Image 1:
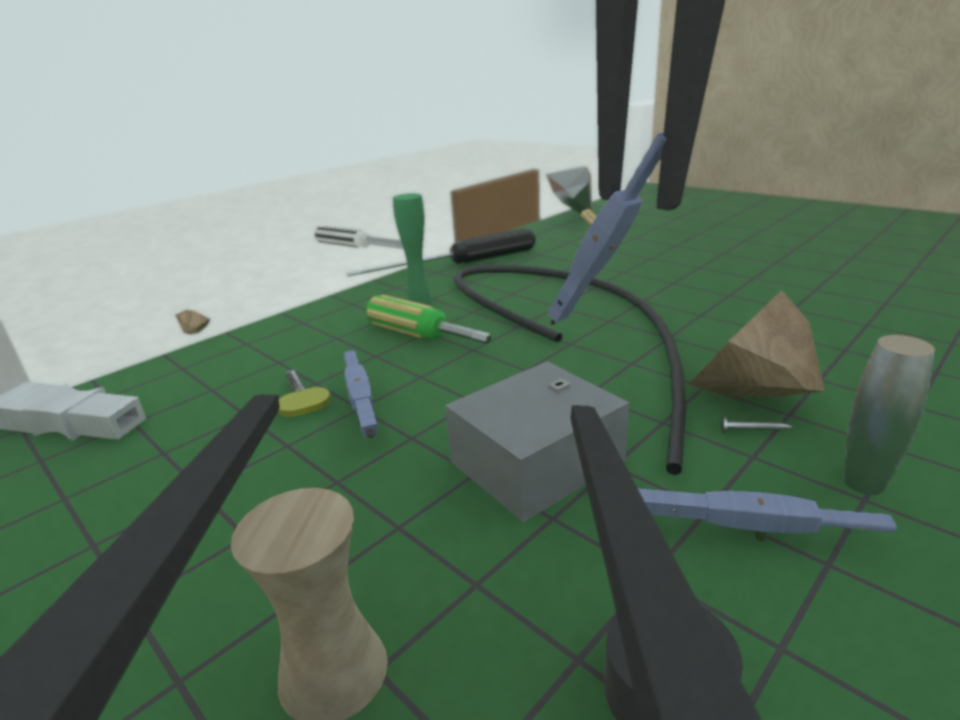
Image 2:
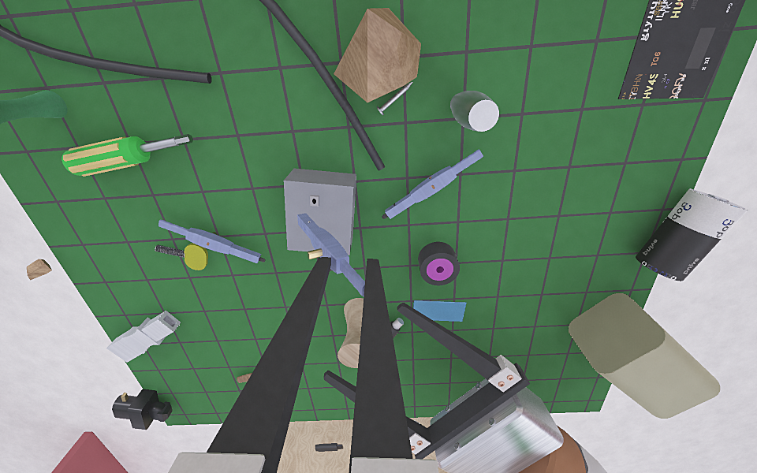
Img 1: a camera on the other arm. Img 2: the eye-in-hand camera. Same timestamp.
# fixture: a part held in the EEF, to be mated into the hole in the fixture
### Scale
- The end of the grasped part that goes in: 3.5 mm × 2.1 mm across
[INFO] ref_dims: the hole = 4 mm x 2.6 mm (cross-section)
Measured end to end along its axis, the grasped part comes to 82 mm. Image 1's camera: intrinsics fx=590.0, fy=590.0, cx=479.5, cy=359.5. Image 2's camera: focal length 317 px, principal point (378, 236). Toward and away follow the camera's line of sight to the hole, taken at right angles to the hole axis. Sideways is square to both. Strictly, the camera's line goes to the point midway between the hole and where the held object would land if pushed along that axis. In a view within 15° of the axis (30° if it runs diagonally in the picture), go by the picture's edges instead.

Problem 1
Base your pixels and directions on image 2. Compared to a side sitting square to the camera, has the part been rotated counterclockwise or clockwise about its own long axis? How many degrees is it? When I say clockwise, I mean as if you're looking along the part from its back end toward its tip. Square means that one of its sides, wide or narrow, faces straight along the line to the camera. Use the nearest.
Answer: Hard to tell from this view: probably between 65.0 degrees clockwise and 16.0 degrees clockwise. A closer look or another angle would help.
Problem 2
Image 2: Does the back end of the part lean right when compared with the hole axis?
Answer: yes
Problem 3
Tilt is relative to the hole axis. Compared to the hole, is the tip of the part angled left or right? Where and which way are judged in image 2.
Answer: Left.
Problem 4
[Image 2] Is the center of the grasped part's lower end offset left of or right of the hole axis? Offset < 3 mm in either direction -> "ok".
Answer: left
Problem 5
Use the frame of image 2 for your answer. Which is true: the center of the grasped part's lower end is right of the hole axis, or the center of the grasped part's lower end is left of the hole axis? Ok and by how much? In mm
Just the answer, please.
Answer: left, 3.9 mm
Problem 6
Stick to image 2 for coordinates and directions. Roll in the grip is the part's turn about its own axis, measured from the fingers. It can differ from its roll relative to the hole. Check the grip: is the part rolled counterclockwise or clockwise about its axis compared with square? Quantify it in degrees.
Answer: Can't tell exactly from this view: somewhere between 17.0 degrees clockwise and 27.0 degrees counterclockwise. A closer look or another angle would help.
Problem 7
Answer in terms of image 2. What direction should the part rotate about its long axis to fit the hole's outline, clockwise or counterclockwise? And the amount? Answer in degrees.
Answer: Unclear from this view: somewhere between 8.0 degrees clockwise and 35.0 degrees counterclockwise. I'd look again from closer, or from another side.
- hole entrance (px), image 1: (559, 383)
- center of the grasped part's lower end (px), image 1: (552, 323)
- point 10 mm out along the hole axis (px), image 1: (559, 361)
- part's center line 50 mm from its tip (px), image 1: (612, 224)
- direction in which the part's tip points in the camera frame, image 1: [-0.29, 0.59, 0.75]
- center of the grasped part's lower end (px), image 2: (299, 215)
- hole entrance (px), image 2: (314, 201)
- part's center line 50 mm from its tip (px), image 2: (333, 254)
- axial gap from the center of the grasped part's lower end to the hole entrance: 24.9 mm
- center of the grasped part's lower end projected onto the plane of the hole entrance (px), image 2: (308, 200)
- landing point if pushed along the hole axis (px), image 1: (553, 379)
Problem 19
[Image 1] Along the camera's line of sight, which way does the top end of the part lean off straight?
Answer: Toward the camera
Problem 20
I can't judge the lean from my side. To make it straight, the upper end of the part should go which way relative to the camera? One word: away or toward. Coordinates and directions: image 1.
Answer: away
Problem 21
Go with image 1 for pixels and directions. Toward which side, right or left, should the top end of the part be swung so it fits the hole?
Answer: left
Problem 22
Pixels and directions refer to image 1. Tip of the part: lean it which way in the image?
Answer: Right
